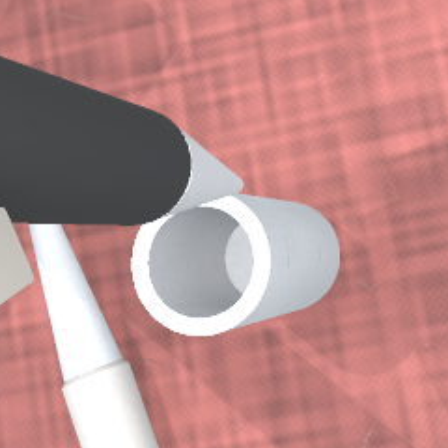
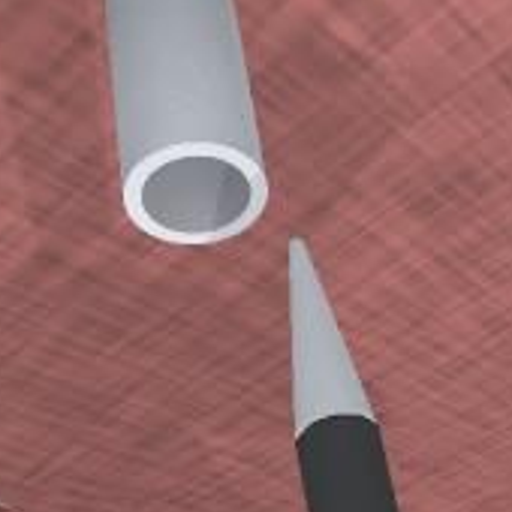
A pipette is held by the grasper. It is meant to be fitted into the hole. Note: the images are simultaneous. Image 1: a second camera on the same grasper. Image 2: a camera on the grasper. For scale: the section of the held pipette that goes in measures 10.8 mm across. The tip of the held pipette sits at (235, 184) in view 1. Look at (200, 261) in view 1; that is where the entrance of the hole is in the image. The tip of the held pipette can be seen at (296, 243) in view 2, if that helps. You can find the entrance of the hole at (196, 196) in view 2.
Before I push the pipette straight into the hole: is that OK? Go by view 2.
Not yet. Swing the pipette's rear end 3 degrees toward the viewer, pivoting on its tip. Move the pipette 13 mm to the left and 3 mm toward the viewer. Then slide it straight in.
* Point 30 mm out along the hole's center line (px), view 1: (91, 269)
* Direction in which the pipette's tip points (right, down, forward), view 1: [0.10, 0.10, 0.99]
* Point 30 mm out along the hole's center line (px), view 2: (220, 369)
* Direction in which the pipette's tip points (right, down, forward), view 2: [-0.20, -0.89, 0.41]
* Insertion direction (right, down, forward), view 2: [-0.18, -0.87, 0.45]
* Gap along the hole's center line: 9 mm
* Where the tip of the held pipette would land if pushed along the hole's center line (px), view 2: (286, 195)
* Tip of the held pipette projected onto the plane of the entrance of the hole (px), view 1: (258, 189)
